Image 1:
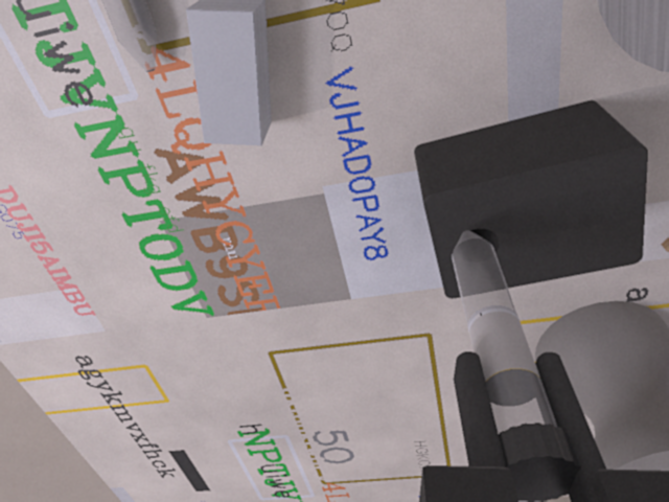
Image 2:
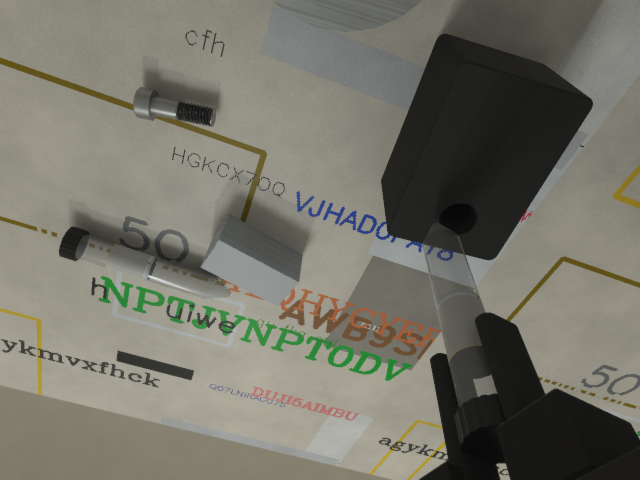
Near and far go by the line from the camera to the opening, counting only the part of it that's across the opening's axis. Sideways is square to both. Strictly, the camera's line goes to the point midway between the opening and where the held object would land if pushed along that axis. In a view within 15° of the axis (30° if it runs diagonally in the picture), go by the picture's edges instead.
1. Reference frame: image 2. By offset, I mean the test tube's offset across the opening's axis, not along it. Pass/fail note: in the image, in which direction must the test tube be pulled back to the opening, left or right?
Right
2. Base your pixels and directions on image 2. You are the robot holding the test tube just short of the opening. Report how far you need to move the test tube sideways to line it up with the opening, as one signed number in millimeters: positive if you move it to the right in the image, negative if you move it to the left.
+8.2 mm
